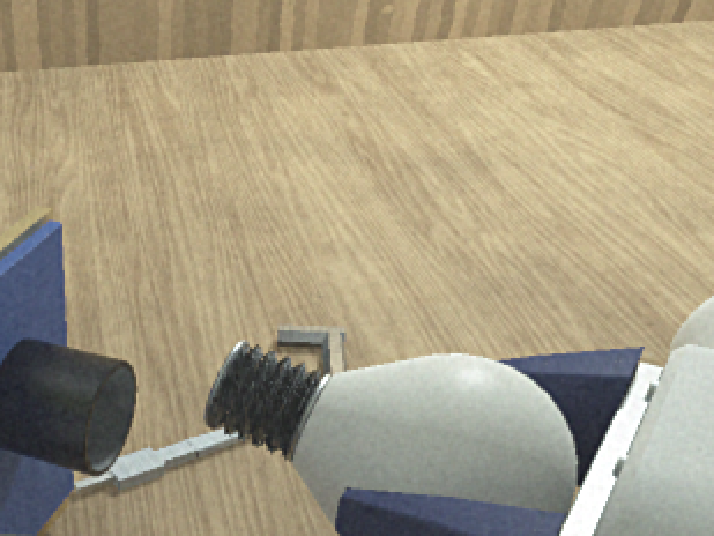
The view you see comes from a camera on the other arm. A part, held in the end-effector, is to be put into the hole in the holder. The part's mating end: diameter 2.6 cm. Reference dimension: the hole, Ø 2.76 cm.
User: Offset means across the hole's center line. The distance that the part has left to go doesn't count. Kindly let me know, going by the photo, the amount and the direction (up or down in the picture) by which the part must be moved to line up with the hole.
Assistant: Down, 16.7 mm
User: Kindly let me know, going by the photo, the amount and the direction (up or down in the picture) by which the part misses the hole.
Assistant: Up, 16.7 mm
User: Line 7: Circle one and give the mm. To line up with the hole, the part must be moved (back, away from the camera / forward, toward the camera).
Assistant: Forward, toward the camera, 22.0 mm
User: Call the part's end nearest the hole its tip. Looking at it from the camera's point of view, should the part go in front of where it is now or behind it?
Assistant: front
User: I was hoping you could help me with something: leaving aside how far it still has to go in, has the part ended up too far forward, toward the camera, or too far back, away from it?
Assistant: back
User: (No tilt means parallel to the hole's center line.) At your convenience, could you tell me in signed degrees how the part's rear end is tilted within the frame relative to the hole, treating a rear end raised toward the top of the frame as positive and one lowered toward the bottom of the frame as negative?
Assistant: -8.5°
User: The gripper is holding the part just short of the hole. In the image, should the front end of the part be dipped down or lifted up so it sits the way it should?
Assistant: down
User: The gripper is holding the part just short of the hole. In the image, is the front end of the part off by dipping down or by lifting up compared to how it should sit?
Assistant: up
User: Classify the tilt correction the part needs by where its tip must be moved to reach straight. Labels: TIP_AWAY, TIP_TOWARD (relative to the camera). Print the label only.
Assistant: TIP_AWAY
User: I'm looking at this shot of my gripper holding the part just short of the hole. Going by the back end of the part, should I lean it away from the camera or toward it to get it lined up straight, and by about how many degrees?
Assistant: Toward the camera, 4.5°
